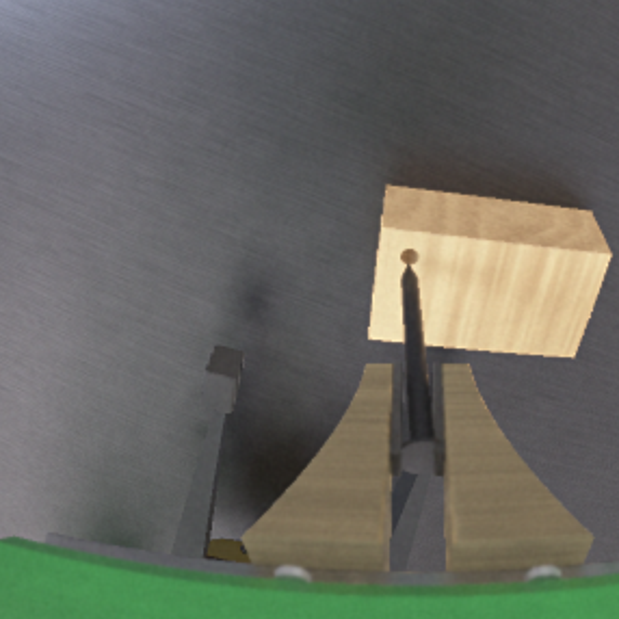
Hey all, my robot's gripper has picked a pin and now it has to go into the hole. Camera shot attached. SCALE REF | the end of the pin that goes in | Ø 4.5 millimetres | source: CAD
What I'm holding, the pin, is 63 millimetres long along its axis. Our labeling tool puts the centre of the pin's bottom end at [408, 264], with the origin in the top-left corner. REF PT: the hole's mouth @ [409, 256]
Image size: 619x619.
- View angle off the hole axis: 33°
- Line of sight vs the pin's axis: 34°
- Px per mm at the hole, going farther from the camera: 3.2
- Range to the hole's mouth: 16.3 cm
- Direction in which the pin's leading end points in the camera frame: [-0.06, -0.49, 0.87]
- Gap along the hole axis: 2 mm
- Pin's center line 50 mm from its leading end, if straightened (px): [405, 407]
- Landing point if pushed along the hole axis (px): [408, 259]
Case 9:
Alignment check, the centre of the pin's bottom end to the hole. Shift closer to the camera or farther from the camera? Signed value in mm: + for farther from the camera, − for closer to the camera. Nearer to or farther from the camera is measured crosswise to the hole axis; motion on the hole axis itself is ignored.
-1
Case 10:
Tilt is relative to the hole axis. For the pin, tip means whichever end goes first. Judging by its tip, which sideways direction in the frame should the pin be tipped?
Right
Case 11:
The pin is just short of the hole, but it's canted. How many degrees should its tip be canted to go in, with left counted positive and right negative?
-3°
